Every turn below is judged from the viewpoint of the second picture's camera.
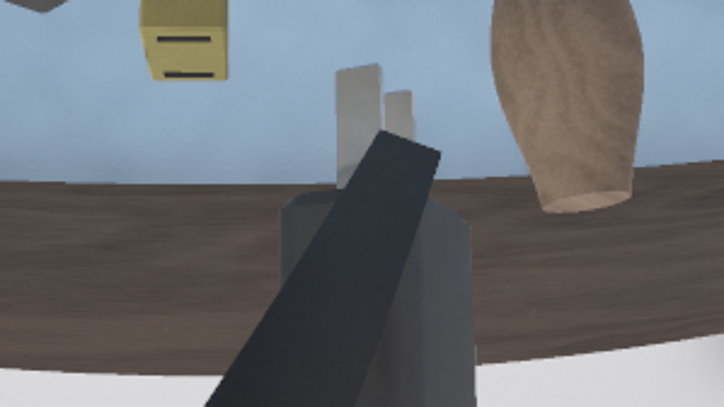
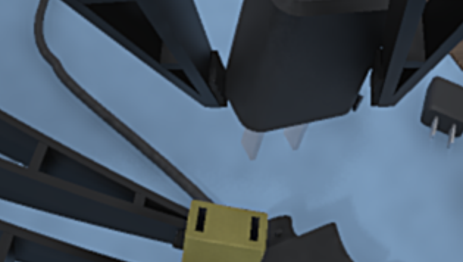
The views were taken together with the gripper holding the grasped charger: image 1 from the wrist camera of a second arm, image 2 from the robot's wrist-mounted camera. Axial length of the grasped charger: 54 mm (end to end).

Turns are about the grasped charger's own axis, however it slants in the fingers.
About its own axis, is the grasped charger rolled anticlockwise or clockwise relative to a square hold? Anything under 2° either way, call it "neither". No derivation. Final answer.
anticlockwise
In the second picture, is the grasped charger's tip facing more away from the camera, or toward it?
away
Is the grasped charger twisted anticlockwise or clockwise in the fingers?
anticlockwise
